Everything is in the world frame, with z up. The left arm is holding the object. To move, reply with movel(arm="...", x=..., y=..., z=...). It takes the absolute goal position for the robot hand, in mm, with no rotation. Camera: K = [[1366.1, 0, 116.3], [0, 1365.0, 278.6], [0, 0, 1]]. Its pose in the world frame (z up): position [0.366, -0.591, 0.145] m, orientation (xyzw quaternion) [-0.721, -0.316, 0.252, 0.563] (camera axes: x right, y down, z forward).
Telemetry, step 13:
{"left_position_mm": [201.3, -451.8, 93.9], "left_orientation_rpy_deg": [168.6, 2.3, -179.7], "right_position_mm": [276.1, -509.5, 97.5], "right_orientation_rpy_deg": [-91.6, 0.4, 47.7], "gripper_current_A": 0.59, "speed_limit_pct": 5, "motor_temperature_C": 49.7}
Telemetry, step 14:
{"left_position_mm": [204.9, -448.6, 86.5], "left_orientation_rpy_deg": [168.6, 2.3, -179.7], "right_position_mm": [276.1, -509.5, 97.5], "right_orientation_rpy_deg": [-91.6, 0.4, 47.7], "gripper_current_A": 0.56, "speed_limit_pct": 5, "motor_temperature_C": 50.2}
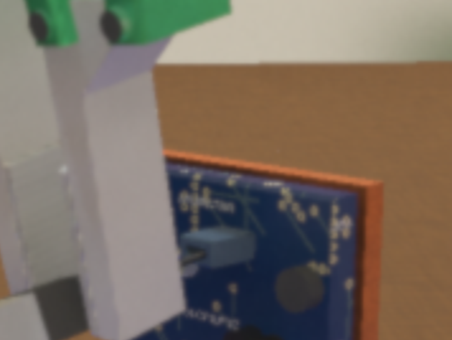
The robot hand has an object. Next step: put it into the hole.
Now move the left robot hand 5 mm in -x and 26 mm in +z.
movel(arm="left", x=199.9, y=-448.6, z=112.5)
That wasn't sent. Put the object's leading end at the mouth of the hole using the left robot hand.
movel(arm="left", x=201.4, y=-445.8, z=86.3)
